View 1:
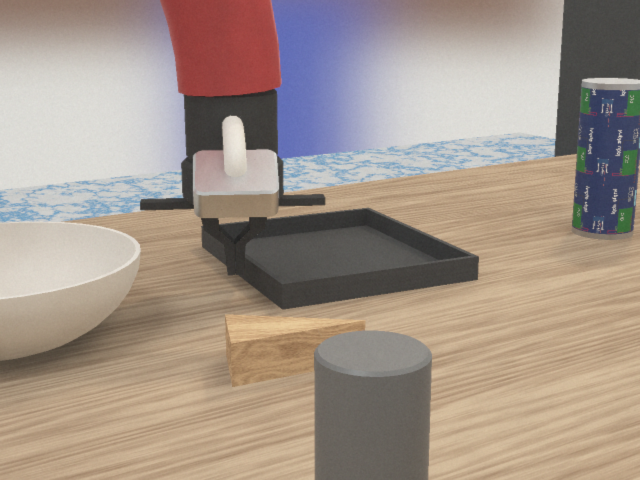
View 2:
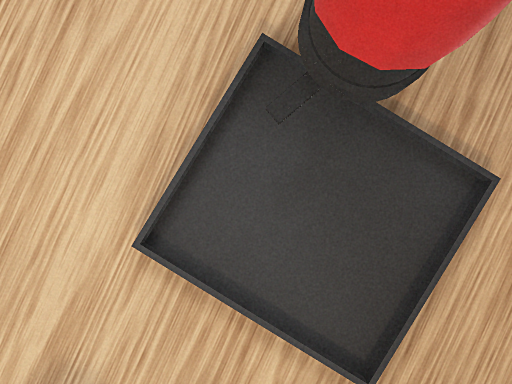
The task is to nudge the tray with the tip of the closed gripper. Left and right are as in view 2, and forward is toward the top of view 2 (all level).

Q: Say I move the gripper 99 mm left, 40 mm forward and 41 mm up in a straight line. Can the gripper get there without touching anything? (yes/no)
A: yes
